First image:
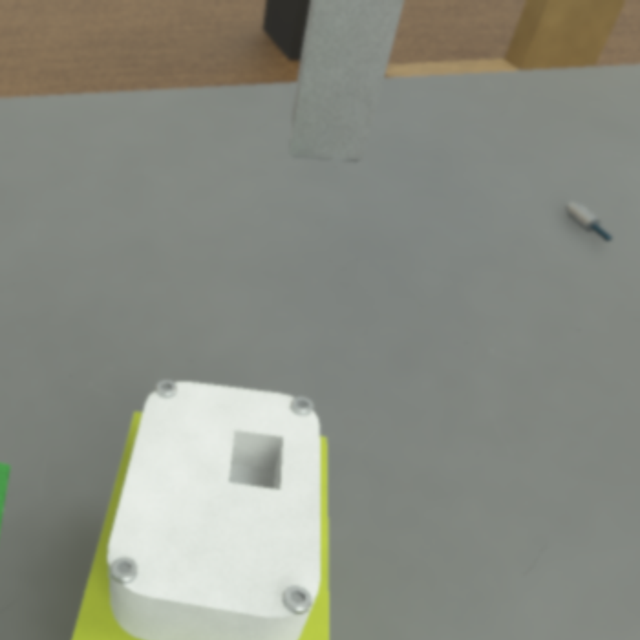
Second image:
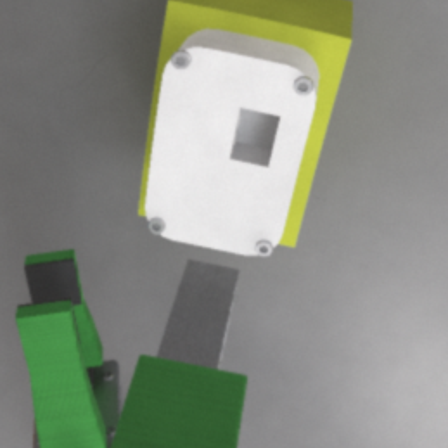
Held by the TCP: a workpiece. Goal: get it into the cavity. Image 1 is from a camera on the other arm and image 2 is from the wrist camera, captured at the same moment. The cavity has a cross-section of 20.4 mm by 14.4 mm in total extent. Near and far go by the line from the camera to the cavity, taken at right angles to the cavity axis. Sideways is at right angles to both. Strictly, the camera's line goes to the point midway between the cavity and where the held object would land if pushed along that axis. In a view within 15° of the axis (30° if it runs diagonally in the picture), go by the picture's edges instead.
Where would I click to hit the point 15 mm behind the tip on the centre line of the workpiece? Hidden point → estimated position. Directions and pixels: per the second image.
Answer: (198, 332)

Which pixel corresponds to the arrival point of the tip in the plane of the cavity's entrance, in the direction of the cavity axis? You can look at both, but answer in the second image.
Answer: (254, 140)

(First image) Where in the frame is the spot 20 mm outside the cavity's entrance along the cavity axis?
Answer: (267, 409)

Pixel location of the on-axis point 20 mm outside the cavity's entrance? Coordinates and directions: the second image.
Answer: (246, 162)

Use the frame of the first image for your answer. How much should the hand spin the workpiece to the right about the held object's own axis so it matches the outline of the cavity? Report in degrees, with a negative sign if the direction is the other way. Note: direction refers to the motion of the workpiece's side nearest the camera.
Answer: 0.0

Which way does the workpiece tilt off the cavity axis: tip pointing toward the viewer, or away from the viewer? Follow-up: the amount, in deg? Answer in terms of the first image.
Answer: 0.1° away

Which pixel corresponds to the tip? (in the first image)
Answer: (324, 140)

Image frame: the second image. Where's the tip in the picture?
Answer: (209, 292)

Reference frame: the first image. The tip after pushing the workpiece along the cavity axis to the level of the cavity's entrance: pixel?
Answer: (256, 460)

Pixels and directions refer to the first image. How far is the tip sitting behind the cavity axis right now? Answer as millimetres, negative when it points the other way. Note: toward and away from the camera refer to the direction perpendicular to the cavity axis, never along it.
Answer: -0.8

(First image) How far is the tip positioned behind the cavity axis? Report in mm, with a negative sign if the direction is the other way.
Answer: -0.8

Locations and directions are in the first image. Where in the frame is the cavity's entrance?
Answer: (256, 458)

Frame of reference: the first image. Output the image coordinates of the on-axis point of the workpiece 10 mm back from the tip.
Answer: (336, 80)

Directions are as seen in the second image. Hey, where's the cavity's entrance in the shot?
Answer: (254, 138)
